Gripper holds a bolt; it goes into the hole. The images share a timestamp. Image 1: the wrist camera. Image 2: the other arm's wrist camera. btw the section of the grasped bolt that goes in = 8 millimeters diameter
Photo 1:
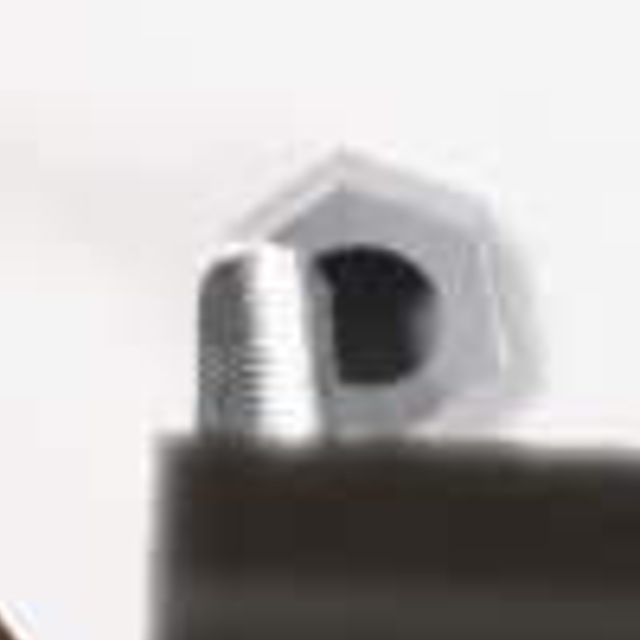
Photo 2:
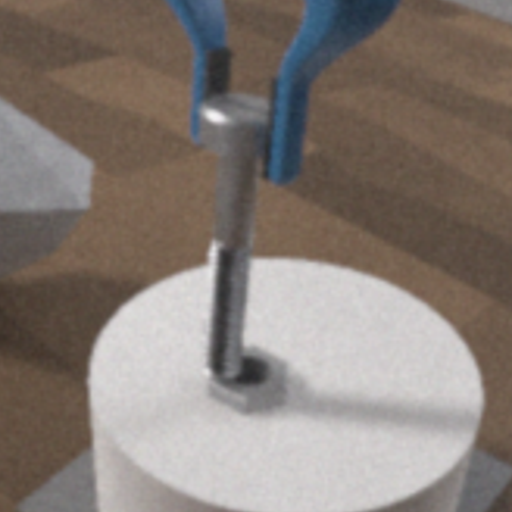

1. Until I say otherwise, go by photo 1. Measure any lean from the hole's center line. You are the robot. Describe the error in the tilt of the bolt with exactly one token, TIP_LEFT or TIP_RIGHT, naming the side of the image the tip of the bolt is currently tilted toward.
TIP_LEFT
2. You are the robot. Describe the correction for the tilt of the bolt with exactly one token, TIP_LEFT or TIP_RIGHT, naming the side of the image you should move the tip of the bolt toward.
TIP_RIGHT
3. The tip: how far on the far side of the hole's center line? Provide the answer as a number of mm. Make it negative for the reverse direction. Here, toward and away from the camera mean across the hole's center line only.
-1.6
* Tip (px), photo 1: (262, 296)
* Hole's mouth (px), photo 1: (363, 316)
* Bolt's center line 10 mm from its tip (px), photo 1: (265, 383)
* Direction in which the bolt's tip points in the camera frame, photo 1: [0.01, -0.23, 0.97]
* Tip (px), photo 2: (221, 368)
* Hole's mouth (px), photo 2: (249, 370)
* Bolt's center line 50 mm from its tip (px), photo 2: (241, 135)
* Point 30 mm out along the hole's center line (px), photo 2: (256, 248)
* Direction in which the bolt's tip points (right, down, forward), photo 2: [-0.05, 0.80, 0.60]
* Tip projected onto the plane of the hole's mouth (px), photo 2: (220, 377)
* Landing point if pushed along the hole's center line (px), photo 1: (266, 276)
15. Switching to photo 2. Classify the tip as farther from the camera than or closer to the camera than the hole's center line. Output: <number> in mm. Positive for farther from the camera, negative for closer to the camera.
-2.4
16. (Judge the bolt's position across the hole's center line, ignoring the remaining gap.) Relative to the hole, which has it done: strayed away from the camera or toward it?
toward
